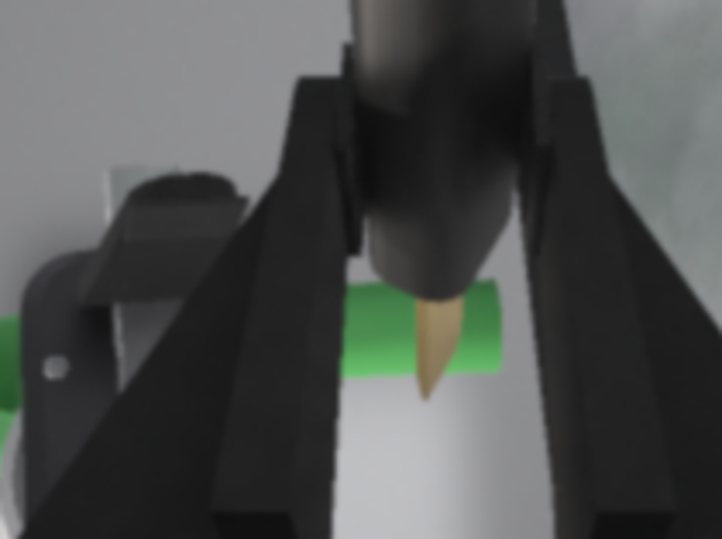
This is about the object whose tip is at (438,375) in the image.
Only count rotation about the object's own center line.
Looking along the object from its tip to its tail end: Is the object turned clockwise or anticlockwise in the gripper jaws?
anticlockwise
